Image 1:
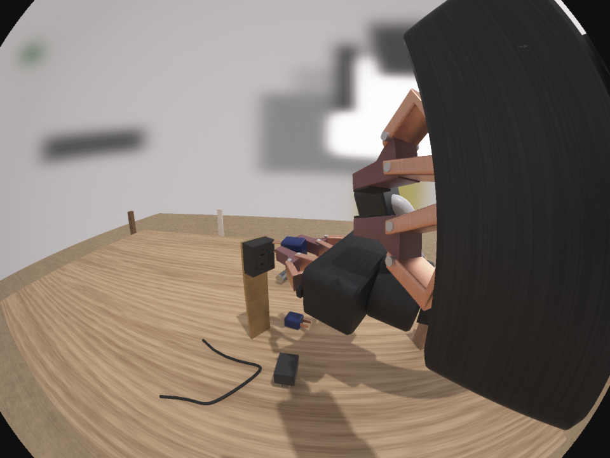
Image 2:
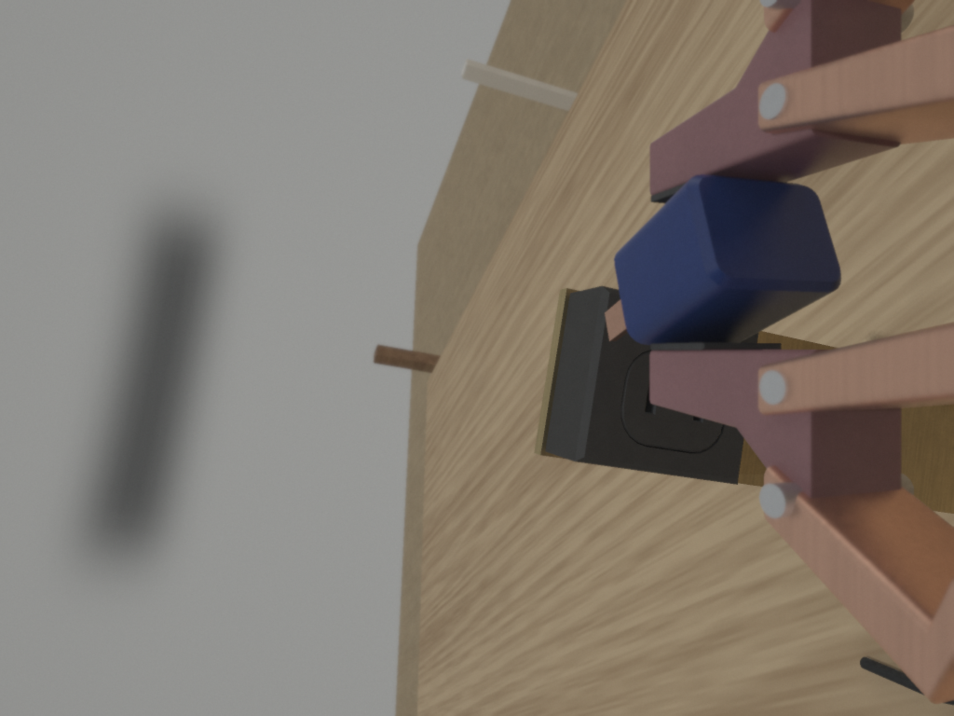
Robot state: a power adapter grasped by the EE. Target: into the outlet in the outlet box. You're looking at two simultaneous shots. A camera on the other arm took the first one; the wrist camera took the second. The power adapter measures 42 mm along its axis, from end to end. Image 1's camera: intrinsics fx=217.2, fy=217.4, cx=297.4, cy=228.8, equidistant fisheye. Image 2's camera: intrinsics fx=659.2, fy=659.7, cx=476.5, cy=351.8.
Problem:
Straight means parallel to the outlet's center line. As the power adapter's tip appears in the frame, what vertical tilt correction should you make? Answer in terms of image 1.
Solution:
Tip tilted up
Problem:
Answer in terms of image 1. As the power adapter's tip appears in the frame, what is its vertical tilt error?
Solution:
Tip tilted down
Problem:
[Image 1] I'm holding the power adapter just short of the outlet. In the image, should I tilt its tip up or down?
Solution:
Up
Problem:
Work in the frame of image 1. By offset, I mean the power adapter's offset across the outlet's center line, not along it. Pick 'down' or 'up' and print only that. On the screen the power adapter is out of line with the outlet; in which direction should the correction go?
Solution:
down
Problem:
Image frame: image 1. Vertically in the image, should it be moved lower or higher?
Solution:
Lower
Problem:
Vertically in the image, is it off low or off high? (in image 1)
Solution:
High
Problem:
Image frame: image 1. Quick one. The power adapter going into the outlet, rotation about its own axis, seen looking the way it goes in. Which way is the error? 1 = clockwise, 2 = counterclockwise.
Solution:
2
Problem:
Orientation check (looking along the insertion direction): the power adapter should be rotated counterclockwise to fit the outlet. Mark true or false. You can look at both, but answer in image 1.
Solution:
False
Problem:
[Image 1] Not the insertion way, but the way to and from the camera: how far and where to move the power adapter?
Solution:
3 mm closer to the camera
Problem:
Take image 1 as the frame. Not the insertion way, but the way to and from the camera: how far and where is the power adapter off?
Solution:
3 mm too far from the camera
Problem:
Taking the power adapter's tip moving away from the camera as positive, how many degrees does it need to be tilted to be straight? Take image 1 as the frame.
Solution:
15°
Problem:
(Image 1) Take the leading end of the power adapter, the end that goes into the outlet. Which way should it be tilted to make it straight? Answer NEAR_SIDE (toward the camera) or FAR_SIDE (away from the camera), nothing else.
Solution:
FAR_SIDE
